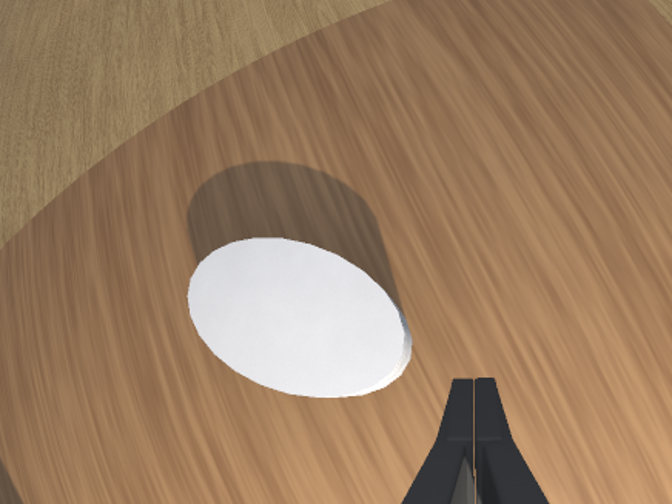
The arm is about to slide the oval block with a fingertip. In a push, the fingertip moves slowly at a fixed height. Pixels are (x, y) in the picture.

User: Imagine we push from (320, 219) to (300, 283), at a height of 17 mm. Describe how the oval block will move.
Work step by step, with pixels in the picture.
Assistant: In the picture, it goes mostly down.
The center of mass is at (294, 318).
The push's line passes through the center of mass.
Pushing down, through the center of mass, slides it with almost no turn.
Answer: It slides along with almost no turn.
